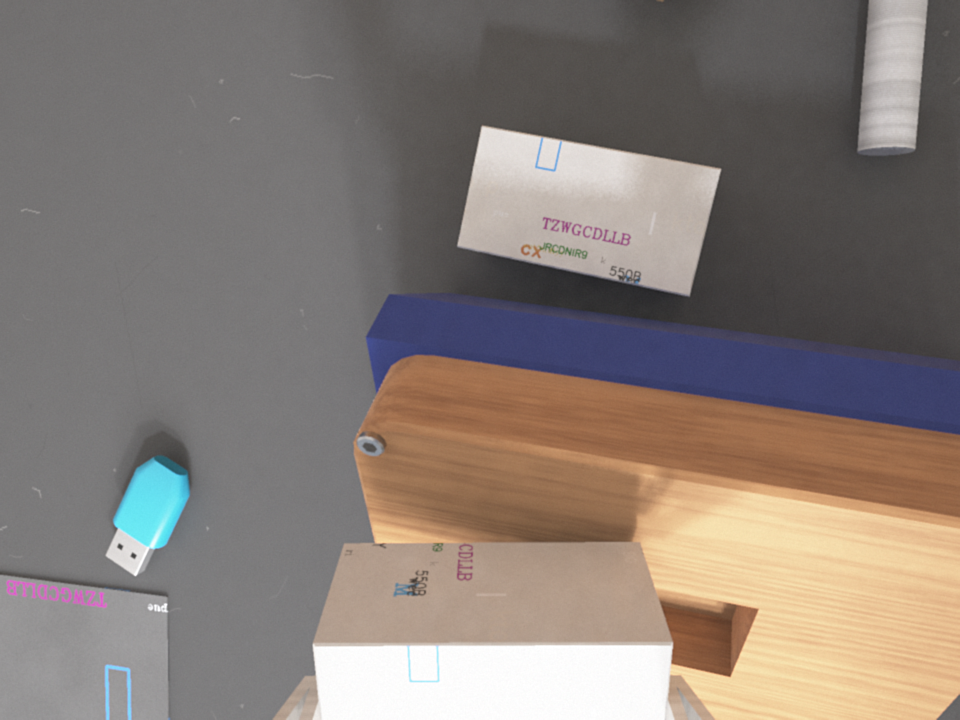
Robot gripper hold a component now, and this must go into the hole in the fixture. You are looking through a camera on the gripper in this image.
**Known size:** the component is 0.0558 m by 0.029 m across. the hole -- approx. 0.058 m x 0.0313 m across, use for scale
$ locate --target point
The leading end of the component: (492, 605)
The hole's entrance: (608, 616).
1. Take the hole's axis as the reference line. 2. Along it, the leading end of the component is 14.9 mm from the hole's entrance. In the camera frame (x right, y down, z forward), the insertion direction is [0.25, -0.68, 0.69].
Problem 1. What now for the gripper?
Tilt the component's back end 12° left and 25° away from the camera, pivoting on its leading end. Move the component 24.0 mm right and 20.3 mm away from the camera. Then push it straight in.
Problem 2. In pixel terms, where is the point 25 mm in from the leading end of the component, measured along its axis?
(492, 702)
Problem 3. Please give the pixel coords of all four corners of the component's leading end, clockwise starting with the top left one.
(344, 542), (639, 540), (631, 664), (354, 665)
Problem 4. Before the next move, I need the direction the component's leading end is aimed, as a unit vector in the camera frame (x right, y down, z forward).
[0.01, -0.34, 0.94]
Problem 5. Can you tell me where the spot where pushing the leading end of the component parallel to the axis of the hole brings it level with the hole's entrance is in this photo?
(509, 541)
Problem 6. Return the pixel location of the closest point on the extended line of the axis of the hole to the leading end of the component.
(599, 681)
